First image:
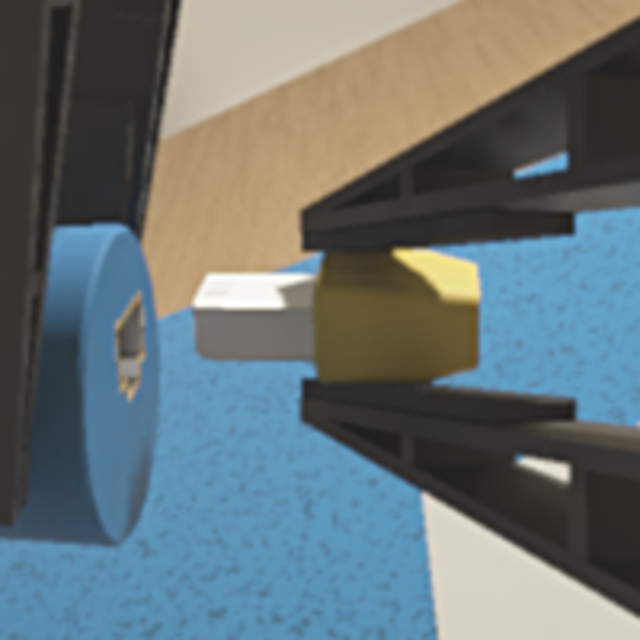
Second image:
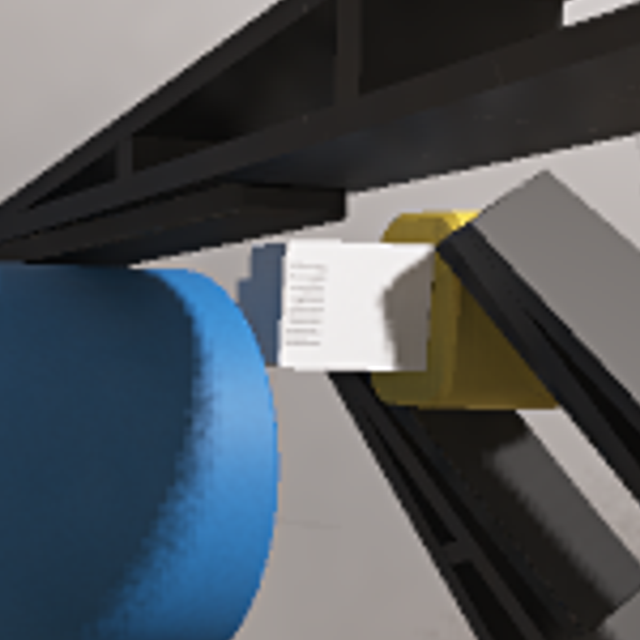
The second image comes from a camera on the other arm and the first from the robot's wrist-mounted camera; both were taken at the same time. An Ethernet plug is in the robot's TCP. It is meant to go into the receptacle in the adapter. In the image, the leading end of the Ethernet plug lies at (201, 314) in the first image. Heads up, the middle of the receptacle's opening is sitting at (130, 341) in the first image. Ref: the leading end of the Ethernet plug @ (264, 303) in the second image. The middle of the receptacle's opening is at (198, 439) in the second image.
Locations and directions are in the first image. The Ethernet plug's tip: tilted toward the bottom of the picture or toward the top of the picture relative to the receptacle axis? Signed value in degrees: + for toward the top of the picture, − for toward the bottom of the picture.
0

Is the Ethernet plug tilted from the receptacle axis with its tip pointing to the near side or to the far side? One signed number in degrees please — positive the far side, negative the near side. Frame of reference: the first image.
0

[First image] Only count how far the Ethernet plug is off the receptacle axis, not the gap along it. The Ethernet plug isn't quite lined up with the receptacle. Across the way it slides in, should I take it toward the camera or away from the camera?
toward

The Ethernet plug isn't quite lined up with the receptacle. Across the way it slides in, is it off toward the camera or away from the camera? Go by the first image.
away

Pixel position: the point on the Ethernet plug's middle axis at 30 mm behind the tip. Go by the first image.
(444, 315)

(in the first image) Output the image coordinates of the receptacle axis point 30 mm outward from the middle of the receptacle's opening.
(386, 344)

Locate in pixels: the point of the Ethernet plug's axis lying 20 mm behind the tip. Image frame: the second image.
(458, 310)

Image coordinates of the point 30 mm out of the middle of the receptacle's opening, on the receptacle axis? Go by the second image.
(490, 445)

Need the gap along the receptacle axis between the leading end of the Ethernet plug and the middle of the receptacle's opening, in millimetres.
6.4 mm

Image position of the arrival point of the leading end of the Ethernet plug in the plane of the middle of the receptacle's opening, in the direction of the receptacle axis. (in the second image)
(199, 301)

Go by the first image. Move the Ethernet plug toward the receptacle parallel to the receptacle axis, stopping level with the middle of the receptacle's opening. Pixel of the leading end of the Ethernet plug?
(152, 313)

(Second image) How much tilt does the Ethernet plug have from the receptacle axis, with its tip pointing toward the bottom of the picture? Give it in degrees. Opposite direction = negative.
0

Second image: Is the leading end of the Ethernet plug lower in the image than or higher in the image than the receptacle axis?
Higher

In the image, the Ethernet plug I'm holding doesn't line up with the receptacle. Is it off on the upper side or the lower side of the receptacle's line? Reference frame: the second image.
upper
